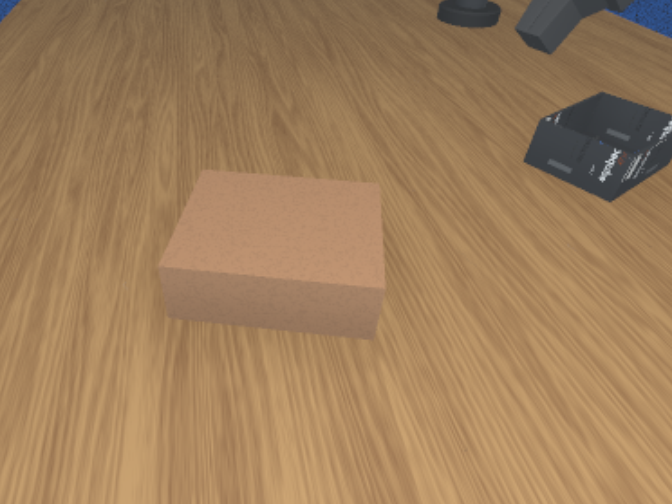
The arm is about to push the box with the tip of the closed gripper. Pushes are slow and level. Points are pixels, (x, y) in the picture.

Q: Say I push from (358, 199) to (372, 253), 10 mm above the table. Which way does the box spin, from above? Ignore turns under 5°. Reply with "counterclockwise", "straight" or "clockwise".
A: clockwise

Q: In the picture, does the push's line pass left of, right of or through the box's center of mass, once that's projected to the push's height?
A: Right of it

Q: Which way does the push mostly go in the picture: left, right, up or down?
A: down
